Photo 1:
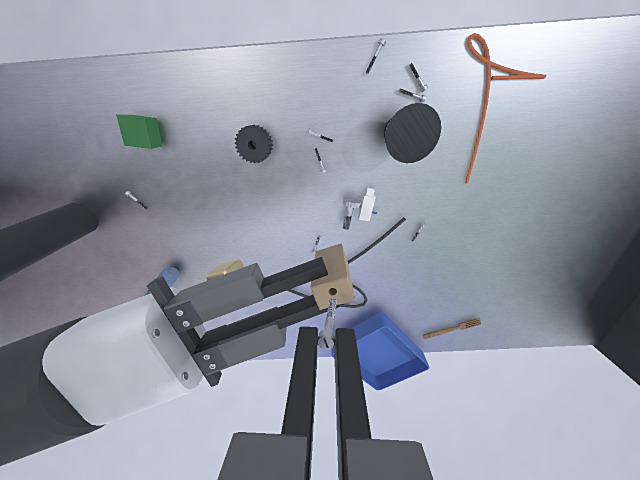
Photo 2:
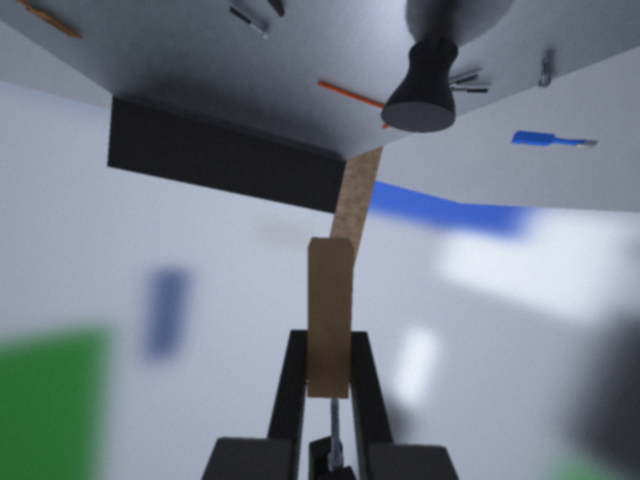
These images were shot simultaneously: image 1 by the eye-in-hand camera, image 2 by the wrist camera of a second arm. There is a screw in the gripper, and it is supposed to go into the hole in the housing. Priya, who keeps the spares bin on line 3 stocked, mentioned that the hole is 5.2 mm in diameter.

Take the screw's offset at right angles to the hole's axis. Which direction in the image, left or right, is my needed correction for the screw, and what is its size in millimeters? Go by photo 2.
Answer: Left, 1.5 mm
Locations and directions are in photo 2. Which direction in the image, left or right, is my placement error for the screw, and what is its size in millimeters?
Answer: Right, 1.5 mm
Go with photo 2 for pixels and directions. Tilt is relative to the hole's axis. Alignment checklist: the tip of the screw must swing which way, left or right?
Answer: right
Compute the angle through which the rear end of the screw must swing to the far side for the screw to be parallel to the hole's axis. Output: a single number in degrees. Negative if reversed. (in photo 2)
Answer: +6
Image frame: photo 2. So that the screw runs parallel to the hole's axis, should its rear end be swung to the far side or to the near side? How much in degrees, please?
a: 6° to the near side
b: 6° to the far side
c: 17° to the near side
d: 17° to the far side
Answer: b
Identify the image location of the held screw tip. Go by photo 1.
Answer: [333, 301]
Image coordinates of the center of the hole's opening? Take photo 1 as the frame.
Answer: [332, 291]
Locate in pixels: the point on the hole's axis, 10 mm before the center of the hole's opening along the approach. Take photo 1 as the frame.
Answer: [332, 300]
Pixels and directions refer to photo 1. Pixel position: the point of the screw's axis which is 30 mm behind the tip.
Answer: [326, 339]
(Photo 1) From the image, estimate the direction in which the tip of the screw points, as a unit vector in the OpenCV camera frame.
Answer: [0.15, -0.31, 0.94]
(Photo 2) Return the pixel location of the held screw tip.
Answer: [334, 400]
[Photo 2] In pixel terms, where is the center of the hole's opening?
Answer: [332, 377]
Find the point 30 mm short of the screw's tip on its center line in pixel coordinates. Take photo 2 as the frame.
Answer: [335, 461]
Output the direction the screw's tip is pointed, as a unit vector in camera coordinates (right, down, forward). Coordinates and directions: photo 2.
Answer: [-0.02, -1.00, -0.06]
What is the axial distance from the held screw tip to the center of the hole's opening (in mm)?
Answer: 12.6 mm
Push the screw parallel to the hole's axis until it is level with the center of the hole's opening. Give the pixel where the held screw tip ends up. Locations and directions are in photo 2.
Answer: [335, 376]
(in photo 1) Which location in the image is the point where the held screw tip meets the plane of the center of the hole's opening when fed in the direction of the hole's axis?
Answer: [332, 289]
